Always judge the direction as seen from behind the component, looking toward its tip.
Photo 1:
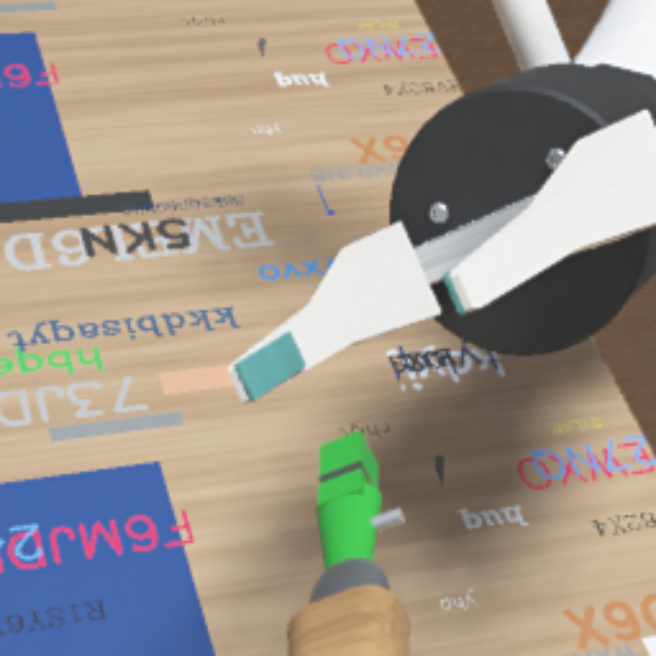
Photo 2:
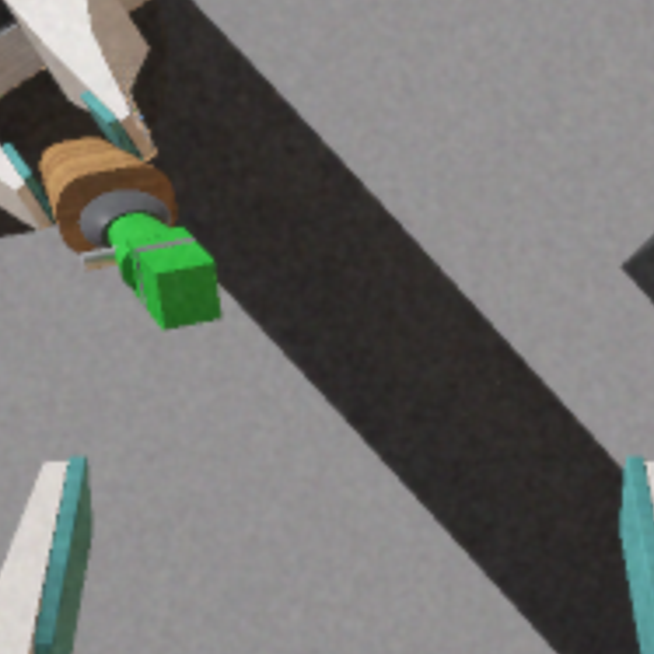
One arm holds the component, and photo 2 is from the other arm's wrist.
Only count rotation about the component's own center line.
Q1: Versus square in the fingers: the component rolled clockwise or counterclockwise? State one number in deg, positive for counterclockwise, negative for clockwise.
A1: 24
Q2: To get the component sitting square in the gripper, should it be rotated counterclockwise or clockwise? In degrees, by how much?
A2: Clockwise, 24°
